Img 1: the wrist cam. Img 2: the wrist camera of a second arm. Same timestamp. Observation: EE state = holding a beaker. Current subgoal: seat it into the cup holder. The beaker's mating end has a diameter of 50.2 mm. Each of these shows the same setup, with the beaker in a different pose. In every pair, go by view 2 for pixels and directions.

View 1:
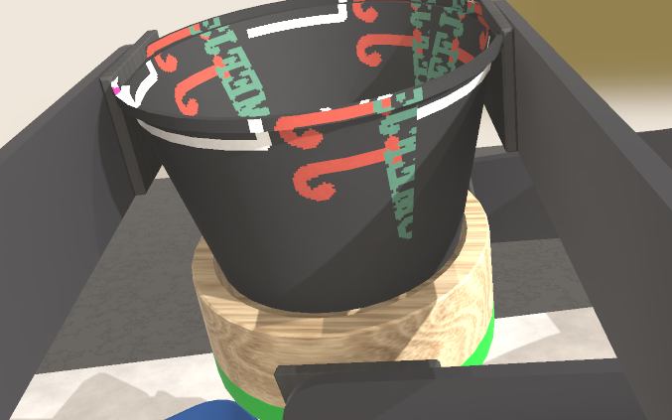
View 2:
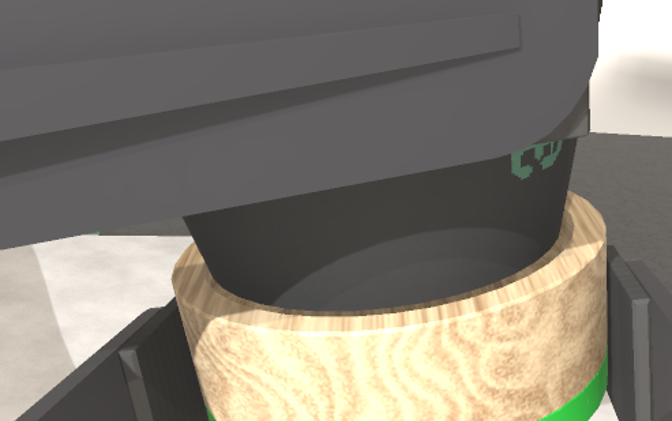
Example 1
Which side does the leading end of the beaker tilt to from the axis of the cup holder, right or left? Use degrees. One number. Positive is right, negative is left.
0

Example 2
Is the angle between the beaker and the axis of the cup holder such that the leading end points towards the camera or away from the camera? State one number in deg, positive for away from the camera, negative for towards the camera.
0

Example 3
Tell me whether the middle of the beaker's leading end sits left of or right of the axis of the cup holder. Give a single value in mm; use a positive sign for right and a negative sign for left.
-0.5

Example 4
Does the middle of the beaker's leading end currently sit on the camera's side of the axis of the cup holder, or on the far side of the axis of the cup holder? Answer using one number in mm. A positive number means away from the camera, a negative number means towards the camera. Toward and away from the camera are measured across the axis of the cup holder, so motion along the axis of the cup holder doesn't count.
-0.2

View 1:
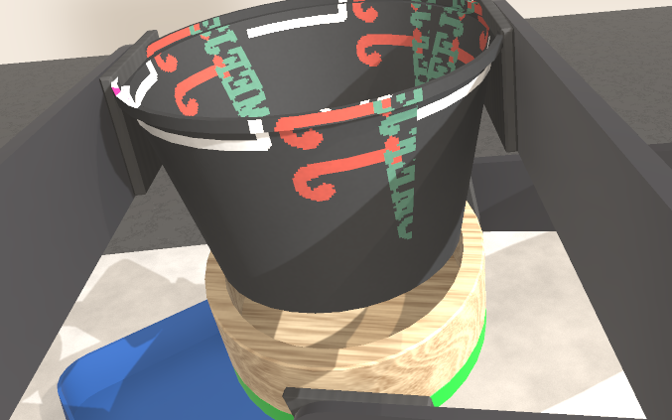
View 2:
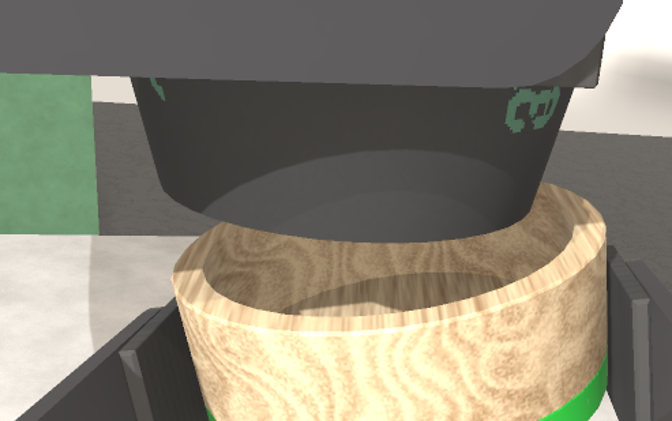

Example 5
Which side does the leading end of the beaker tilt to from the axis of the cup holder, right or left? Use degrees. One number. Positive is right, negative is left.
-11

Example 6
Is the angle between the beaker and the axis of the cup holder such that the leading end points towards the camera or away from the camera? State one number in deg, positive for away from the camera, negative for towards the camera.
-2

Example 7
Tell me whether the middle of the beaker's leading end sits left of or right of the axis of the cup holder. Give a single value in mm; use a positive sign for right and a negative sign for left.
-4.2

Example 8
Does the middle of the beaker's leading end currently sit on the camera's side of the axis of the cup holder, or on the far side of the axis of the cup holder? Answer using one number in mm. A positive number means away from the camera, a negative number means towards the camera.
-1.3

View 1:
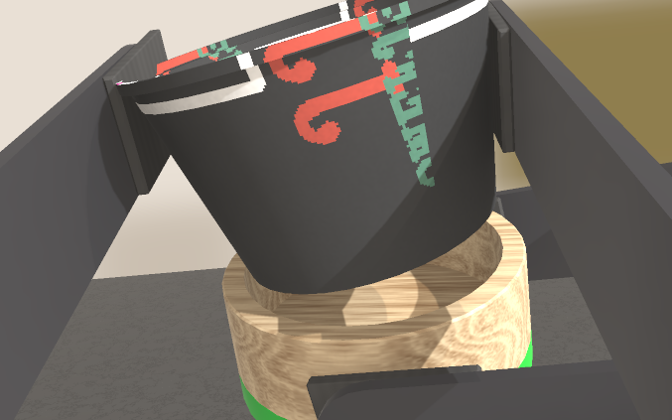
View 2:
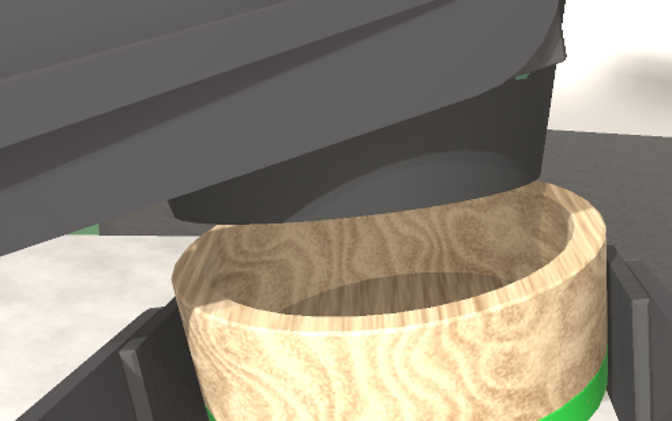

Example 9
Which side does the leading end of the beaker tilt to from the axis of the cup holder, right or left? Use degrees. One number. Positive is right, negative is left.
-1

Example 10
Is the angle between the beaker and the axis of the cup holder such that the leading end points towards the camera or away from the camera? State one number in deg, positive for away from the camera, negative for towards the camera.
-10

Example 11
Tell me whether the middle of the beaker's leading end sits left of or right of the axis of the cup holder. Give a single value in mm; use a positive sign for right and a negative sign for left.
-3.2

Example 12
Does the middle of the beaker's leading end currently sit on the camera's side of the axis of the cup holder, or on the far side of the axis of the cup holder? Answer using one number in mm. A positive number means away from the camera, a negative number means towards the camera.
-1.2

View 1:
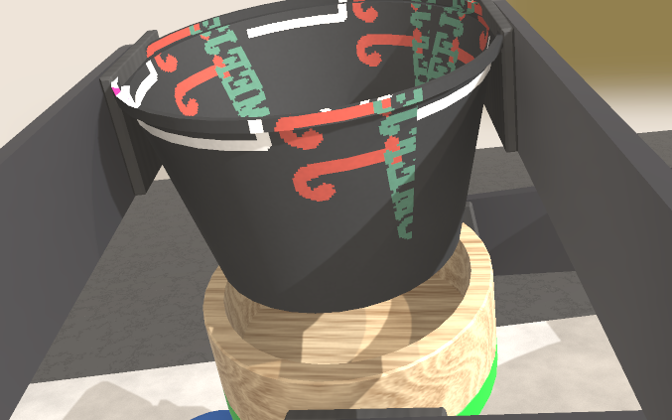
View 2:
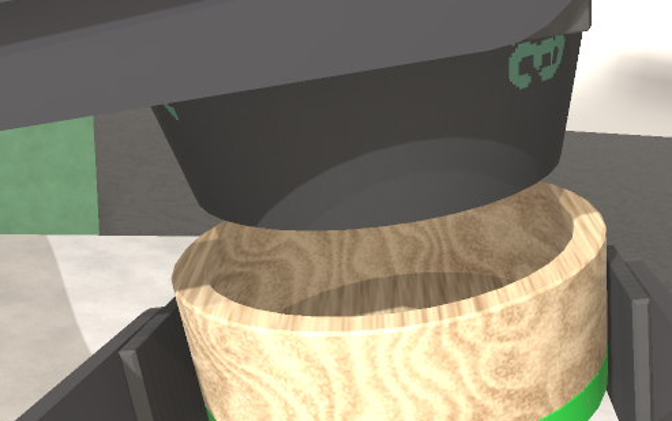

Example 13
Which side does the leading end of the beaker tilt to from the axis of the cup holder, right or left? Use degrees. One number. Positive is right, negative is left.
0

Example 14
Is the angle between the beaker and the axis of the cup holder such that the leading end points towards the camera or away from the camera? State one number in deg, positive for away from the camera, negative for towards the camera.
0

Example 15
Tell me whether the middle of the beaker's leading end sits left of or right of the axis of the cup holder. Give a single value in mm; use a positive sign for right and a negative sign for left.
0.0

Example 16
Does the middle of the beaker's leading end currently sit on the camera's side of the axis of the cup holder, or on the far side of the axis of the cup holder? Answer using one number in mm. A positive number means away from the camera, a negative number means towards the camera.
0.0

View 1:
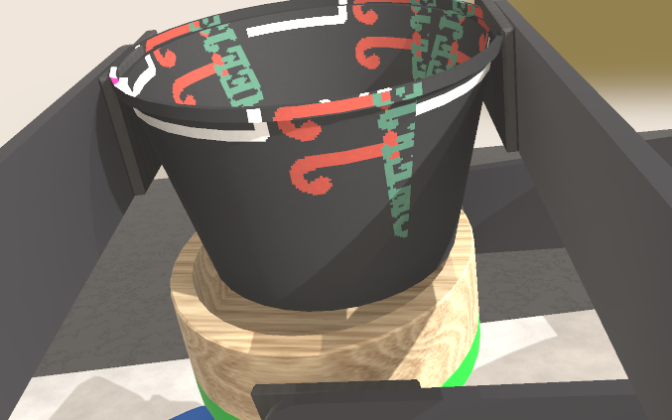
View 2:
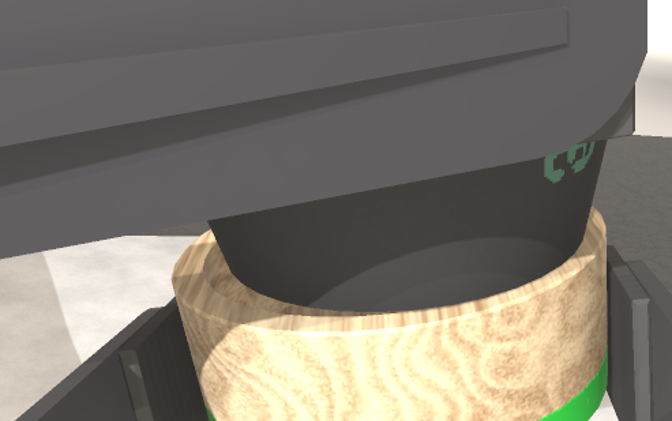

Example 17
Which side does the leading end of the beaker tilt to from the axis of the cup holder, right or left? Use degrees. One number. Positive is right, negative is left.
-2

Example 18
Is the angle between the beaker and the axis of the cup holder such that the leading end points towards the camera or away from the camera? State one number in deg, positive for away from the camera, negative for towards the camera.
1

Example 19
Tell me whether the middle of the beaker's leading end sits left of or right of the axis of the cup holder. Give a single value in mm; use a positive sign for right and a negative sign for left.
2.5

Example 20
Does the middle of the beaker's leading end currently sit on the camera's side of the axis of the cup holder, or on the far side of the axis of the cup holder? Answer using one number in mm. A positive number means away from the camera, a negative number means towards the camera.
-2.4

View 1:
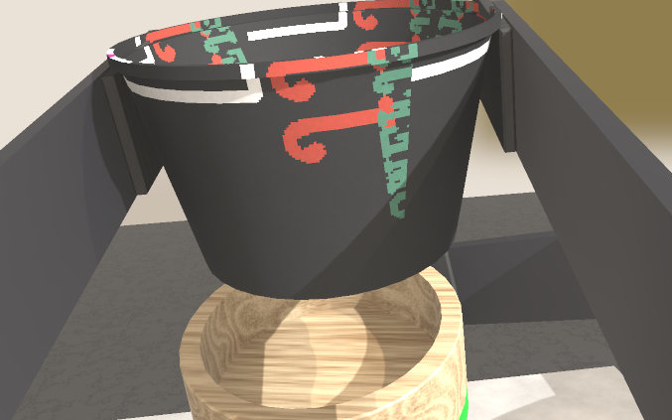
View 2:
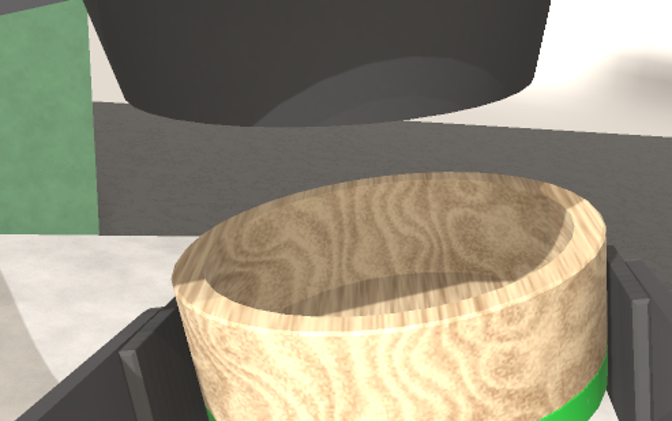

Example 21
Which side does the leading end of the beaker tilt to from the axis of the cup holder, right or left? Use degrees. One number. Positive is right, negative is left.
-4

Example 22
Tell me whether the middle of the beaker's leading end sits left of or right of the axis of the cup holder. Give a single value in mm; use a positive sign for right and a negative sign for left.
-4.3

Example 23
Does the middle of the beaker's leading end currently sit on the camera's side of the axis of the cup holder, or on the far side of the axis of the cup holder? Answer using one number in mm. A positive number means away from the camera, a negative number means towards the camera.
-6.0
